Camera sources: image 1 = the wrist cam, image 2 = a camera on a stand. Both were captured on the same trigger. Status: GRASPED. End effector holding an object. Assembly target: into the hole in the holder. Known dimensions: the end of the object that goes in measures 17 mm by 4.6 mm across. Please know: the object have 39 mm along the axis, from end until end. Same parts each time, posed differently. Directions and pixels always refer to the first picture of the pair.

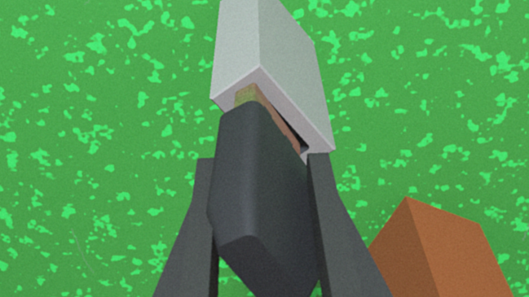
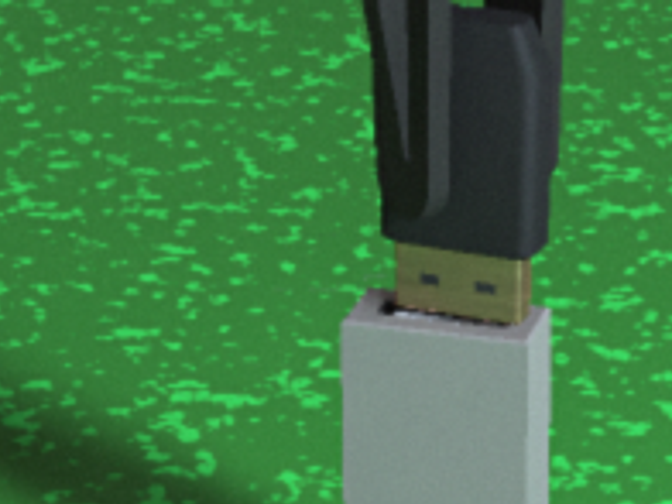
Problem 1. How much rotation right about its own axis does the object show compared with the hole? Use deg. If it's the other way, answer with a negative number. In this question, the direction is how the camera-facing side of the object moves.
6.0
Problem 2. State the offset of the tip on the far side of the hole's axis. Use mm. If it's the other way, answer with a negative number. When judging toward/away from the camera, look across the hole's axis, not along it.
-2
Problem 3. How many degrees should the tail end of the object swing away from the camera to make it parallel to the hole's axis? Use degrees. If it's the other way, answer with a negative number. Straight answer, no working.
-1.5
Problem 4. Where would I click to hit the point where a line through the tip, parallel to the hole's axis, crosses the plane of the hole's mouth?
(268, 116)

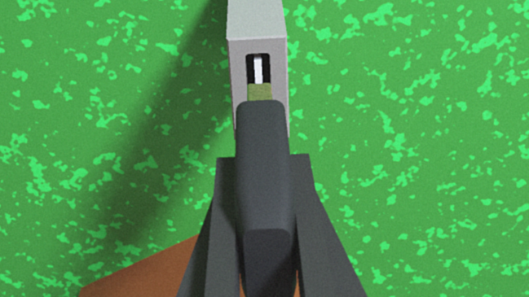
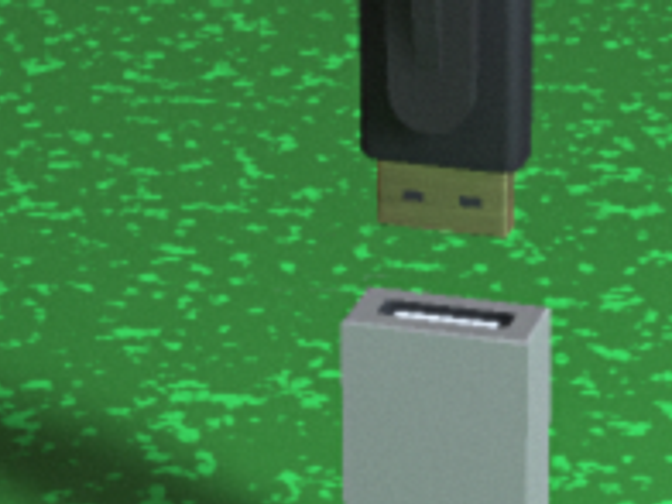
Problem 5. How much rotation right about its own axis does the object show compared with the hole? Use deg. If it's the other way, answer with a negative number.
0.0
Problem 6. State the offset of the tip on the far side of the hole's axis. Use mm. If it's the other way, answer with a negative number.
0
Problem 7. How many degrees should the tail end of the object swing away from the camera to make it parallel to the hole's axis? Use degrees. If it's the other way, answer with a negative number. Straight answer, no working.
0.0
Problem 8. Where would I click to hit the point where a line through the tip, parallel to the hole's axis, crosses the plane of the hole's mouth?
(259, 90)

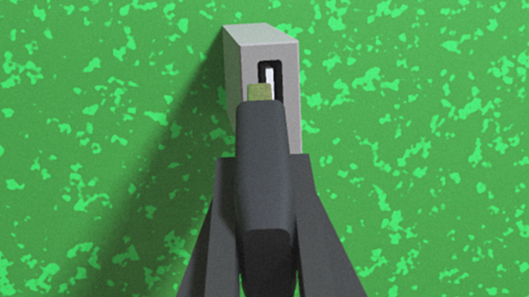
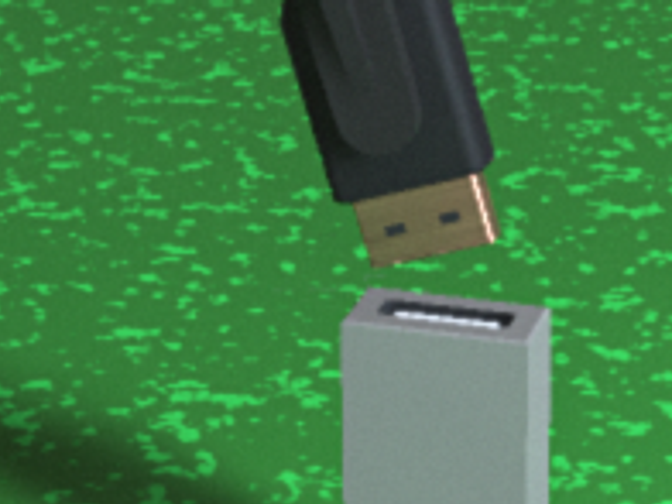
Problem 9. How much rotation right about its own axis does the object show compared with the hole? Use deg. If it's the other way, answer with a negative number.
-1.5
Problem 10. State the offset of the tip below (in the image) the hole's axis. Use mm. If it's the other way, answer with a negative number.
2
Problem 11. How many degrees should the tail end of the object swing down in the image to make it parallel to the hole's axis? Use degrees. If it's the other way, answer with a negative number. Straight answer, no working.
-18.9
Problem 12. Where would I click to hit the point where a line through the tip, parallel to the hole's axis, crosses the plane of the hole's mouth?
(256, 113)
